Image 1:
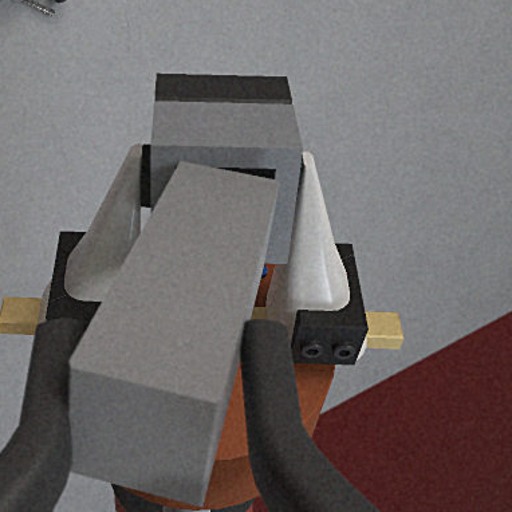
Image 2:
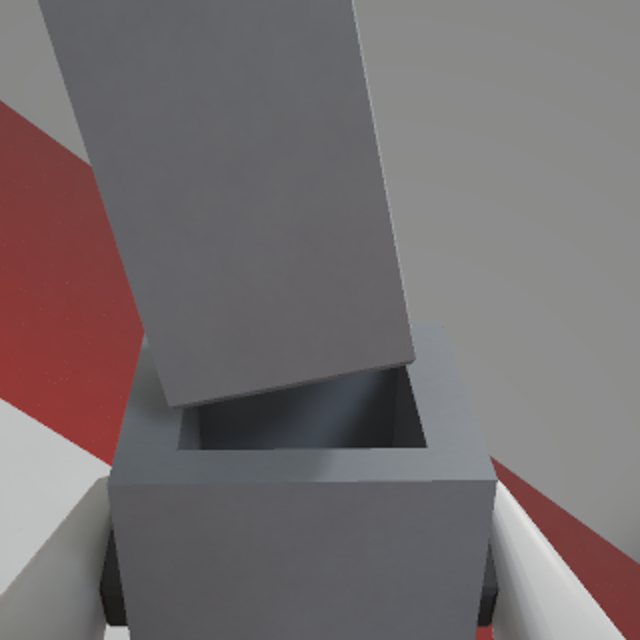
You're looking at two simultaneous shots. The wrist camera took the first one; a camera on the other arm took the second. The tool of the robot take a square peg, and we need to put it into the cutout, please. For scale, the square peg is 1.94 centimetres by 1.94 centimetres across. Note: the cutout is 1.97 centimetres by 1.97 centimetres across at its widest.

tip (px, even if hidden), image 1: (223, 213)
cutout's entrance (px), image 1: (222, 207)
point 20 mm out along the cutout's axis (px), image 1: (226, 274)
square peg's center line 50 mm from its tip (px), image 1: (159, 381)
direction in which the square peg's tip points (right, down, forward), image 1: [0.22, -0.45, 0.87]
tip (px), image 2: (299, 348)
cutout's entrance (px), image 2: (300, 390)
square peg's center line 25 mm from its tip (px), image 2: (220, 23)
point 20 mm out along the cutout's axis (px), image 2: (299, 148)
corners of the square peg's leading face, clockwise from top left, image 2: (210, 336), (401, 298), (410, 364), (177, 409)
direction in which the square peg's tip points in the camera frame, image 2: [0.20, 0.85, 0.49]
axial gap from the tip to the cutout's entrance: 3 mm
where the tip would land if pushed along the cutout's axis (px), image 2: (299, 383)
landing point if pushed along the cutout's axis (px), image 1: (223, 203)

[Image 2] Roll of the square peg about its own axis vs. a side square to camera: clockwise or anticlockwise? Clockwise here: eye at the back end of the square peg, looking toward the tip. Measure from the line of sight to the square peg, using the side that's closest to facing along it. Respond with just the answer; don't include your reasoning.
clockwise

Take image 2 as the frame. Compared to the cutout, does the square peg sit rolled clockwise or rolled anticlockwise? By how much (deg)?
clockwise, 4.0 degrees

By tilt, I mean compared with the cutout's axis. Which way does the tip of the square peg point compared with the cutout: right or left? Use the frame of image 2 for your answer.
Right

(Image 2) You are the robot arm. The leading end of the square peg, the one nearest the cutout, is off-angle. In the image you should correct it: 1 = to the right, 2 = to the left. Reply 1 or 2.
2

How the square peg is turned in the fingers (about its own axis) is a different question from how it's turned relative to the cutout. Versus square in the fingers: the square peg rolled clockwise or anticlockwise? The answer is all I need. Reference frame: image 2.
clockwise

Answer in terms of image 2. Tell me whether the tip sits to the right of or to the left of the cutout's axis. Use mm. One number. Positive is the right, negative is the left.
0

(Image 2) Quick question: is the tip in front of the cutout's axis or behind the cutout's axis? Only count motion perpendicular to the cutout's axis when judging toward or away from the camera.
behind

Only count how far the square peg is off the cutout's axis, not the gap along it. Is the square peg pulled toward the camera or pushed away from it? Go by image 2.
pushed

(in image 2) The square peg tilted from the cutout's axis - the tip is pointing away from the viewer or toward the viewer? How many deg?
toward, 7.6 degrees

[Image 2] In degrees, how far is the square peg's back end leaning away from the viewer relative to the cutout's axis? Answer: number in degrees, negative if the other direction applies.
+7.6
